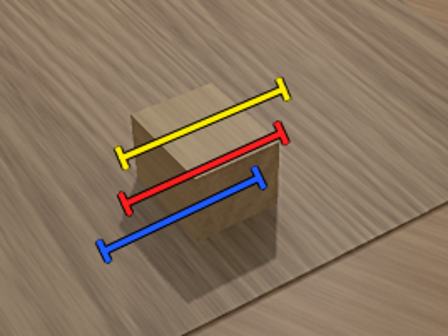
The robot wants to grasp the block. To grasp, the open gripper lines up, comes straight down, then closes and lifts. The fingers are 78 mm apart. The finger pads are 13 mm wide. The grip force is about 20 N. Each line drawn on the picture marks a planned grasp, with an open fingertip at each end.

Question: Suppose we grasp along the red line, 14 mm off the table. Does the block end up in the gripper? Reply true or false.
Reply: true
